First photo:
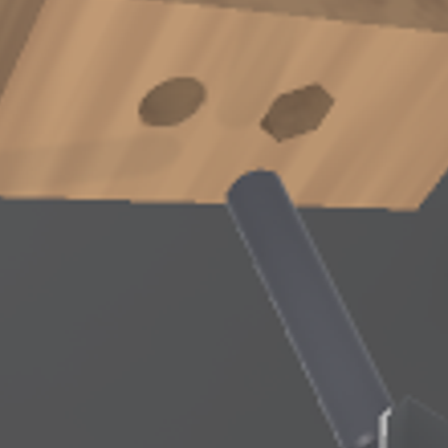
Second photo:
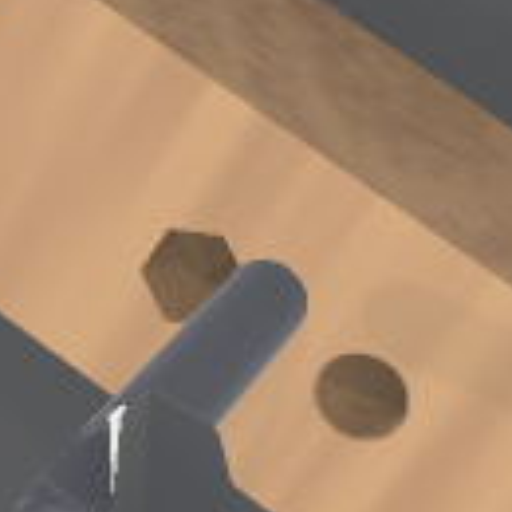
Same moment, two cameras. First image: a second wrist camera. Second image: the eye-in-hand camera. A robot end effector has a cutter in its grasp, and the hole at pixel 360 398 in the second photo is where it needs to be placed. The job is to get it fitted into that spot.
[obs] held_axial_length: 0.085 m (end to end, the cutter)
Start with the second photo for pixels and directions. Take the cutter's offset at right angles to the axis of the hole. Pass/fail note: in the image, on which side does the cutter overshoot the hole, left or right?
Left

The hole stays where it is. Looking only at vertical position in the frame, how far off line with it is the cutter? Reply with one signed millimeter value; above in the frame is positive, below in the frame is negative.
+10.7 mm

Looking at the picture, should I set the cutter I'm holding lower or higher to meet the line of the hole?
lower
